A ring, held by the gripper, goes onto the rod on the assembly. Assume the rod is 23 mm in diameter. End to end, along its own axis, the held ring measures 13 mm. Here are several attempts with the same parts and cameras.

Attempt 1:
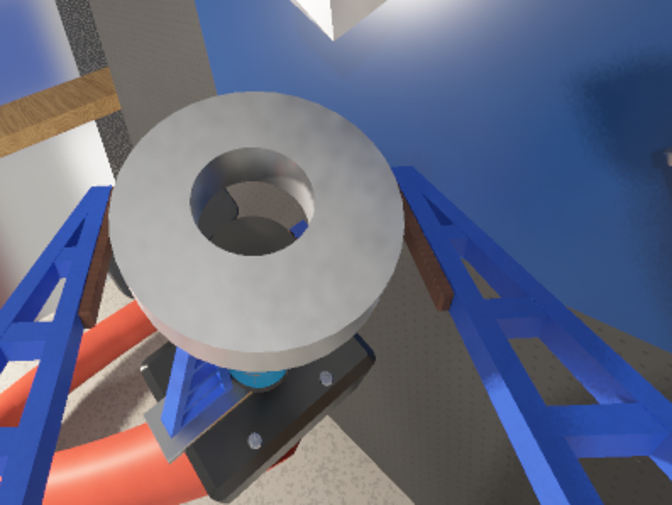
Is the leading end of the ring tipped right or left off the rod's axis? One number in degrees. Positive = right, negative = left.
0

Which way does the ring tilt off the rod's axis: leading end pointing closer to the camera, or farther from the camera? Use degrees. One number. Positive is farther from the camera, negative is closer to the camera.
0

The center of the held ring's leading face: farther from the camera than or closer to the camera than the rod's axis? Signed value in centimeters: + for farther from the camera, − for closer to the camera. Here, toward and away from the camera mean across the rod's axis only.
0.00

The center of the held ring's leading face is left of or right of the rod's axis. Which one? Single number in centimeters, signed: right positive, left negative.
0.01

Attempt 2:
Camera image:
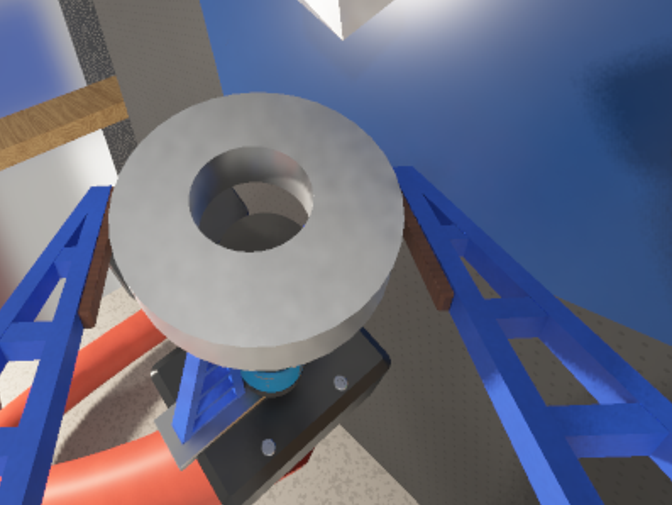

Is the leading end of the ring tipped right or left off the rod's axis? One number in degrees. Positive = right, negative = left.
2

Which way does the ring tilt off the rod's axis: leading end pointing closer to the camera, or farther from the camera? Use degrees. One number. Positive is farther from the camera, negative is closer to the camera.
-2

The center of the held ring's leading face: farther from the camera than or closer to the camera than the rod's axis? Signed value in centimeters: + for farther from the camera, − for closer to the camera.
0.01

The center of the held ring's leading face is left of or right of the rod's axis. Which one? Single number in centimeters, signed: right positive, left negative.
-0.23

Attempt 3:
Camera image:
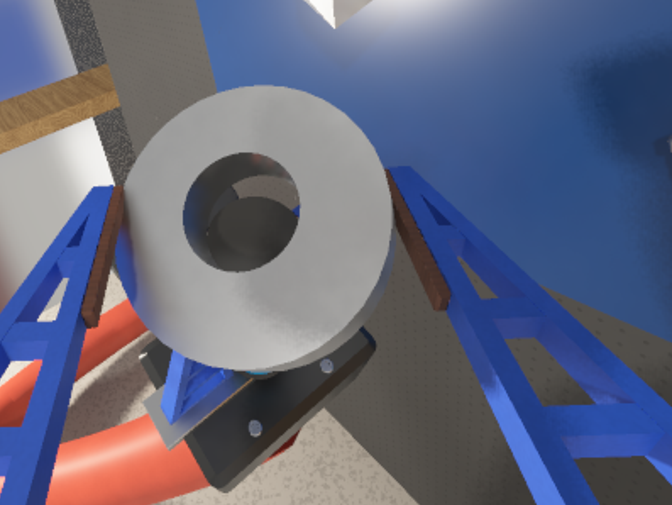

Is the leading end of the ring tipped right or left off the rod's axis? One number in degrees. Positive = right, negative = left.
16

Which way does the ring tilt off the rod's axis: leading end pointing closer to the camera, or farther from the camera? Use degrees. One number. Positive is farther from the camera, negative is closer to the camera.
11

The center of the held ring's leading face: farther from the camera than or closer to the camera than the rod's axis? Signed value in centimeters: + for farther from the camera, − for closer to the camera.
-0.21

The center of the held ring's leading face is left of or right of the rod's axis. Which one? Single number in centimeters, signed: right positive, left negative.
0.06

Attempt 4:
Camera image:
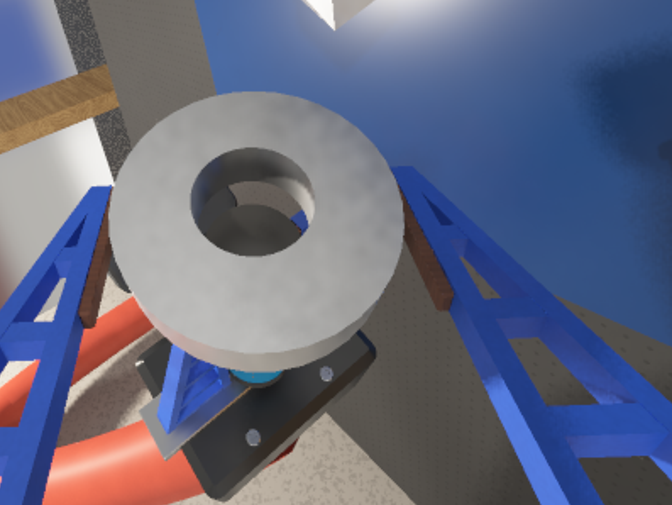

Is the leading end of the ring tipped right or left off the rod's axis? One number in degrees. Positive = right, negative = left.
0

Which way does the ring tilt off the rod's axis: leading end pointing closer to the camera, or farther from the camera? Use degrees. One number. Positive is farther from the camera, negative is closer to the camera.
0

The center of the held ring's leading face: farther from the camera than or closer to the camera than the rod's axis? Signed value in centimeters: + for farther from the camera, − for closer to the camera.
0.00

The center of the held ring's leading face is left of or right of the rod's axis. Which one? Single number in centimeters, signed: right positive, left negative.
0.00

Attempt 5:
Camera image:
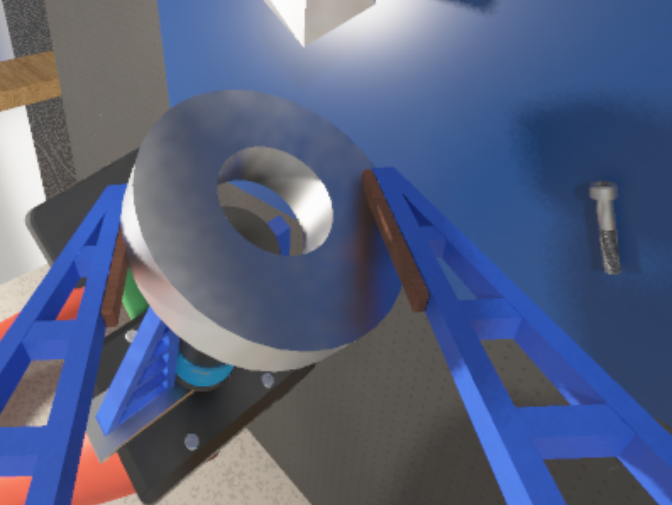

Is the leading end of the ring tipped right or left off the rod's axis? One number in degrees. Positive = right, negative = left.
-11

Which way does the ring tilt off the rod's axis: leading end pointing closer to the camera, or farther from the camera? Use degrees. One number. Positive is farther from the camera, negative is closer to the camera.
-4

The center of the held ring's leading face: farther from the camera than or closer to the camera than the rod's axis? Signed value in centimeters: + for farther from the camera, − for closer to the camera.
0.11

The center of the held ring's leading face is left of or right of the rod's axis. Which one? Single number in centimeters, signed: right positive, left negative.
0.29

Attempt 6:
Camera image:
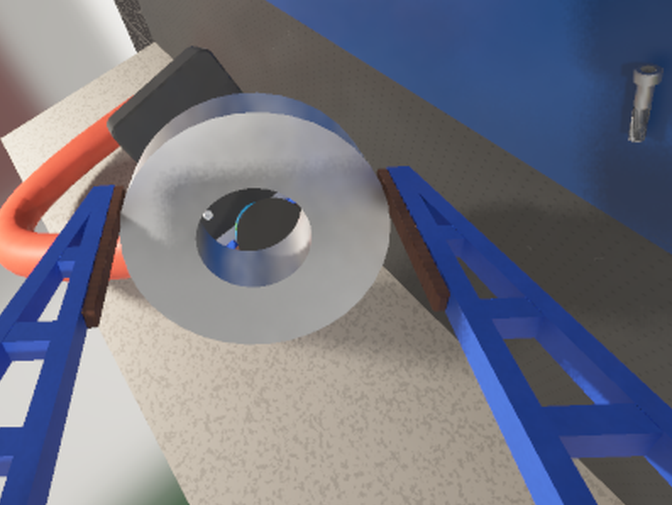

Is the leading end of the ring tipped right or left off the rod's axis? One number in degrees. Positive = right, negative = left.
-2

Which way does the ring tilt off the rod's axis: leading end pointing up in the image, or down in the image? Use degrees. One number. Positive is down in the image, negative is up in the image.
-31

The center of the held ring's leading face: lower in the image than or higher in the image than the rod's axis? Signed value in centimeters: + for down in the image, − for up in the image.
-0.78

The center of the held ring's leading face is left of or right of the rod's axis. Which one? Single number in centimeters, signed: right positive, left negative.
-0.83
